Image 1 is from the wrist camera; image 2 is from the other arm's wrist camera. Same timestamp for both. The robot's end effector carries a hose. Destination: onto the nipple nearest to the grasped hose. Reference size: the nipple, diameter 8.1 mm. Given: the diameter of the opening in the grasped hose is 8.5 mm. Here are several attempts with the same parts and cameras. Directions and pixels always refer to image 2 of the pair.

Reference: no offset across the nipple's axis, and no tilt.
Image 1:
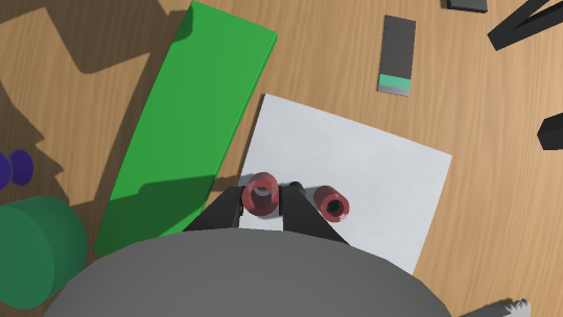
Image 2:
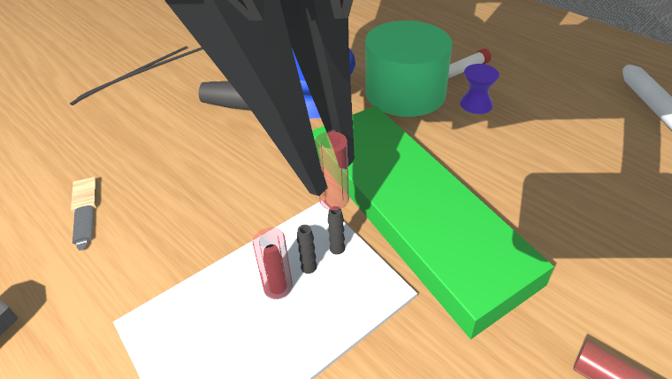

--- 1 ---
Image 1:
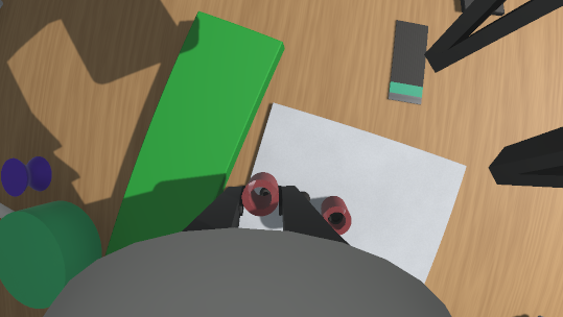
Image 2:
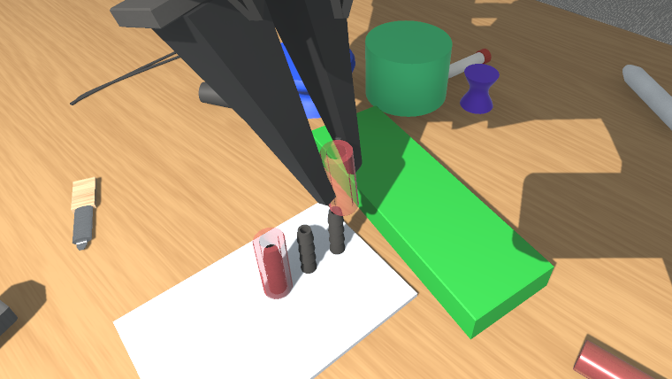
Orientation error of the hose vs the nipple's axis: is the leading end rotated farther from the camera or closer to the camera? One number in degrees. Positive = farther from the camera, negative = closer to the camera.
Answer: +5
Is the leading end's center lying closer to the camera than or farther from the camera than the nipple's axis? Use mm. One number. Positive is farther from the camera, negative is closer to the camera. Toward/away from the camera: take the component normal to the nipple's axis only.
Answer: -3.0
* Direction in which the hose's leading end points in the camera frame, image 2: [0.04, 0.71, 0.71]

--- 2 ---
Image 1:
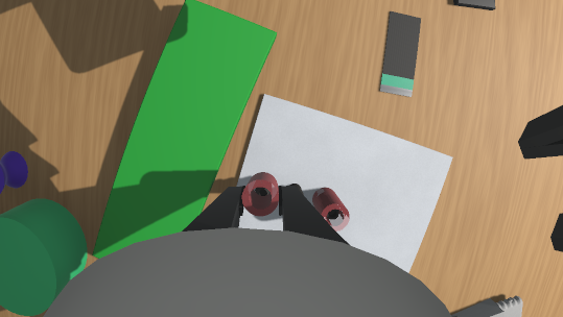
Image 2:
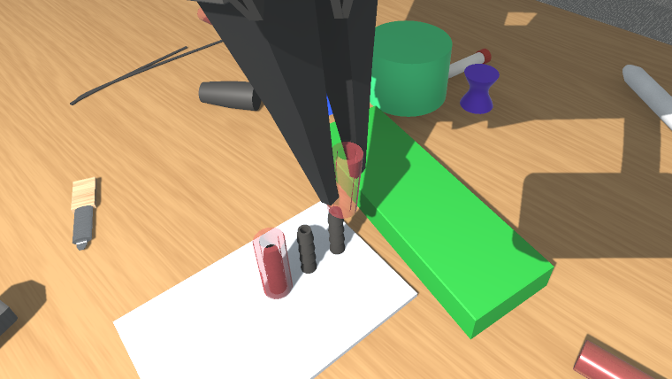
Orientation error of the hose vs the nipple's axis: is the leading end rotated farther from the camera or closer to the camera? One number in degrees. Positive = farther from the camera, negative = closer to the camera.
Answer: +3
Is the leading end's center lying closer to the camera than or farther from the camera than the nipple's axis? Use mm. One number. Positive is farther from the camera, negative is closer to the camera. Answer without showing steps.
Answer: -2.7
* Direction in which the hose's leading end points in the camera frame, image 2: [-0.11, 0.74, 0.67]

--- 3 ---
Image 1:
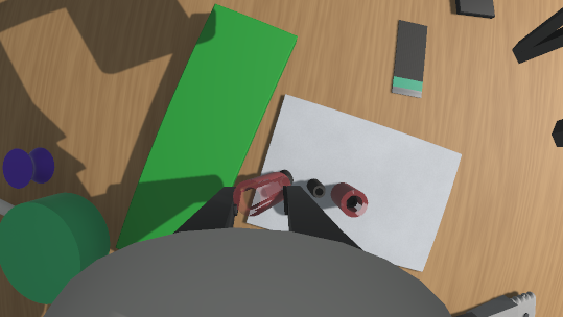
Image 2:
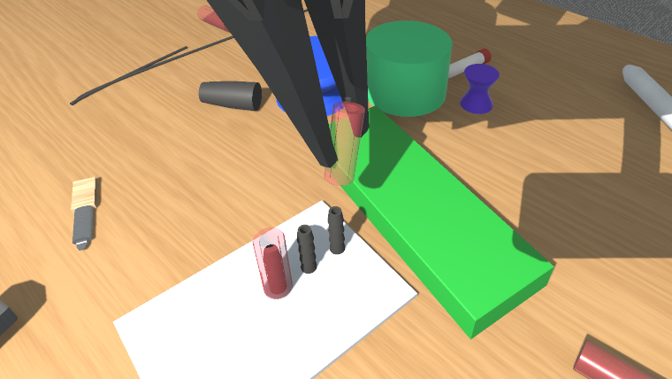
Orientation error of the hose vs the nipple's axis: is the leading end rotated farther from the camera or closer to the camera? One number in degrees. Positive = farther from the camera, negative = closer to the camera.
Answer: -14
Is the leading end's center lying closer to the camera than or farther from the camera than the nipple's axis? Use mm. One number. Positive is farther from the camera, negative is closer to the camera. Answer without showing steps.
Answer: +4.0
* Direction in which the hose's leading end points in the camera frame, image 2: [-0.16, 0.89, 0.42]

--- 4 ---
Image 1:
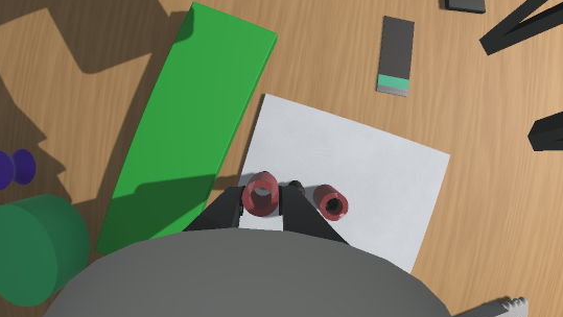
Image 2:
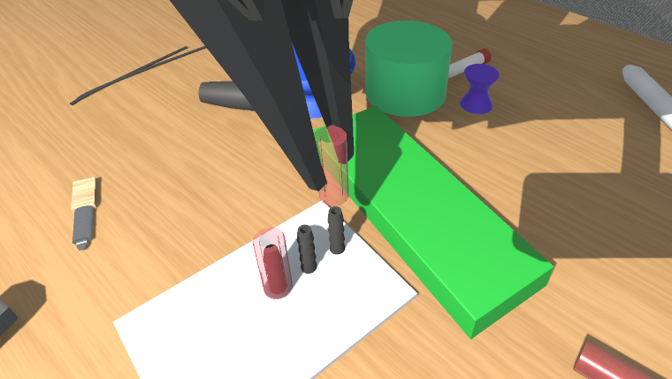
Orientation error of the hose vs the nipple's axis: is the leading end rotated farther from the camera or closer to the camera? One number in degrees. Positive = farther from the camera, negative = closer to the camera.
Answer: 0
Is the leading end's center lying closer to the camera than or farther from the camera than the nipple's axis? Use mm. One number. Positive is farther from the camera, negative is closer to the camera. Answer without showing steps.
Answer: 0.0
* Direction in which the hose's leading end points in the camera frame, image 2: [-0.01, 0.77, 0.64]
